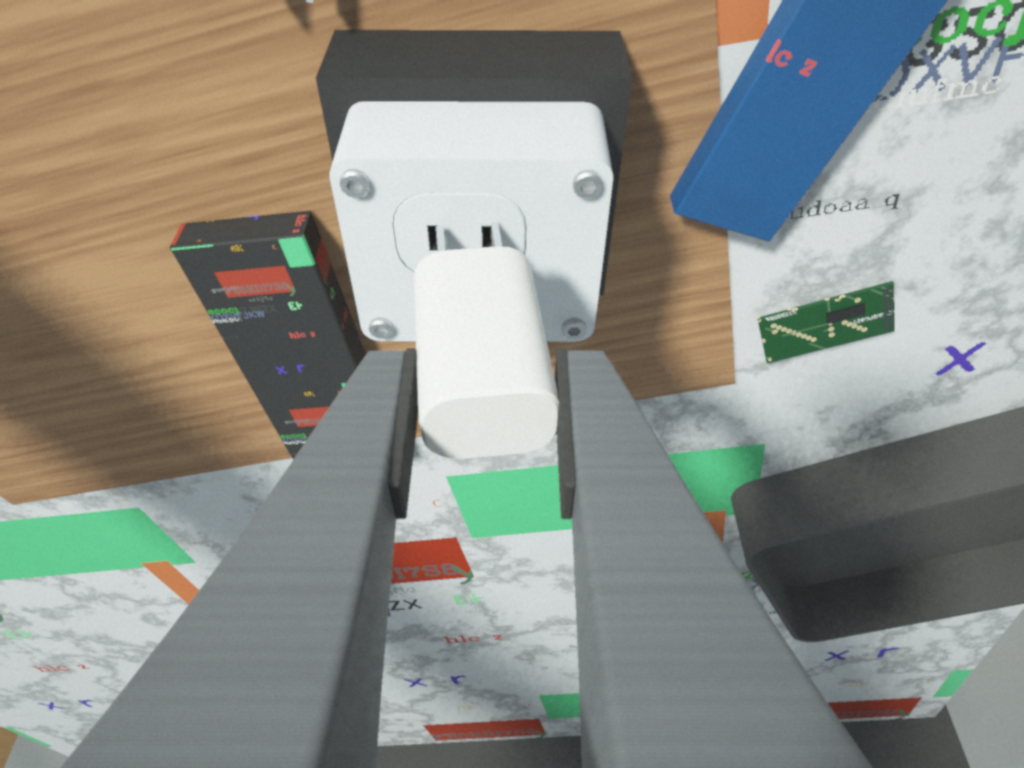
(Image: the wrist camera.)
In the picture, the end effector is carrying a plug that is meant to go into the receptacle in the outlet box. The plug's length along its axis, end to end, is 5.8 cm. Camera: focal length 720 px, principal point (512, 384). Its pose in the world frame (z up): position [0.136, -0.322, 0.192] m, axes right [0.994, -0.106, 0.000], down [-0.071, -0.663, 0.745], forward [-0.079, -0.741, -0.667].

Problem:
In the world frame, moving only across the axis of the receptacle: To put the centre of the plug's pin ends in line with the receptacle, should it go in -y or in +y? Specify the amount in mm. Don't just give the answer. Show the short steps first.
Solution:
Move right ≈ -1.6 mm, along [0.98, -0.21, 0.00]
Move away from the camera ≈ 2.1 mm, along [-0.21, -0.98, 0.00]
y: -1.6 × -0.21 + 2.1 × -0.98 = -1.7 mm
Answer: -y, 1.7 mm
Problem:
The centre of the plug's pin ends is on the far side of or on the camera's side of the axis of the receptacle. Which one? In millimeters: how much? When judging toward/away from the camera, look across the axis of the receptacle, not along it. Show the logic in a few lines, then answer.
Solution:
Tip at (467, 234), receptacle at (460, 238)
Gap along the axis ≈ 0.9 mm
Pushed straight in, it lands at (467, 231)
Its miss has a component of 7.3 px towards the camera
Scale that way ≈ 3.46 px/mm
Offset = 7.3 / 3.46 = 2.1 mm
Answer: Camera's side, 2.1 mm
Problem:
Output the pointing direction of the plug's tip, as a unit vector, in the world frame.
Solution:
[-0.11, 0.01, -0.99]
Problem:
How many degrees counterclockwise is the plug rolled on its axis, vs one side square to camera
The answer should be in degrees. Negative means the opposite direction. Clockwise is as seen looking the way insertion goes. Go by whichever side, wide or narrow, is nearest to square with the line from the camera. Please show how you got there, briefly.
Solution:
Across its tip, its midline runs from (437, 236) to (497, 232)
Square to the camera, that would run from (437, 237) to (497, 230)
So it's rolled about 3° clockwise
Answer: -3
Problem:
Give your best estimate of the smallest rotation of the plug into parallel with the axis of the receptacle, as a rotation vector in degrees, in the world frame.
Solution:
[0, -7, 0]
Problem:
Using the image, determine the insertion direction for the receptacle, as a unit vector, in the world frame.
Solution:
[0.00, 0.00, -1.00]
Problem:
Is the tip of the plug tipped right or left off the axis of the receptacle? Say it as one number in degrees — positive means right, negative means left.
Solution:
-6
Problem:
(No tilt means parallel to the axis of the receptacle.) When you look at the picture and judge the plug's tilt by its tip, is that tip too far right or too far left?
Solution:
The tip is too far left.
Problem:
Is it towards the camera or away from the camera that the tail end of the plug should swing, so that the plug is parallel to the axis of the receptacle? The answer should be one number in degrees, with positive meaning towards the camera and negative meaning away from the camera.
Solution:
-1
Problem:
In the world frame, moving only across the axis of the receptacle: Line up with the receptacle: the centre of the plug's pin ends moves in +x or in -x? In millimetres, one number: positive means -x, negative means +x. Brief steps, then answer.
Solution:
Move right ≈ -1.6 mm, along [0.98, -0.21, 0.00]
Move away from the camera ≈ 2.1 mm, along [-0.21, -0.98, 0.00]
x: -1.6 × 0.98 + 2.1 × -0.21 = -2.0 mm
Answer: 2.0
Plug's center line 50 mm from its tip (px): (486, 392)
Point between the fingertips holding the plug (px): (487, 366)
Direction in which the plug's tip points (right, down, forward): [-0.11, -0.74, 0.67]
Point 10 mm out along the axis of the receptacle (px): (458, 265)
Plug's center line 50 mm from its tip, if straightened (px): (456, 395)
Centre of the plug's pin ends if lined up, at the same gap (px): (460, 240)
